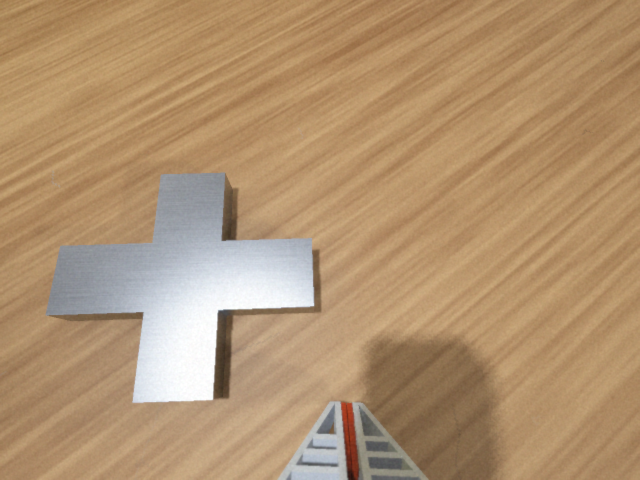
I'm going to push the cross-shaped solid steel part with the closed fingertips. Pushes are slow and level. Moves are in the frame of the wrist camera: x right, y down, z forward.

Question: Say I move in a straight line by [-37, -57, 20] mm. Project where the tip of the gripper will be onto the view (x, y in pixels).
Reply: [242, 233]

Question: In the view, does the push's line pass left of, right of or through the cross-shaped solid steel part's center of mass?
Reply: Right of it

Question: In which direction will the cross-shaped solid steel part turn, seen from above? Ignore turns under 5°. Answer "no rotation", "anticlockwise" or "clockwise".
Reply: anticlockwise

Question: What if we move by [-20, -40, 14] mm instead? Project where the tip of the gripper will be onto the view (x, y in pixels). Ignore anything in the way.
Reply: [286, 279]

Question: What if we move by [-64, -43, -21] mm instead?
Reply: [104, 280]
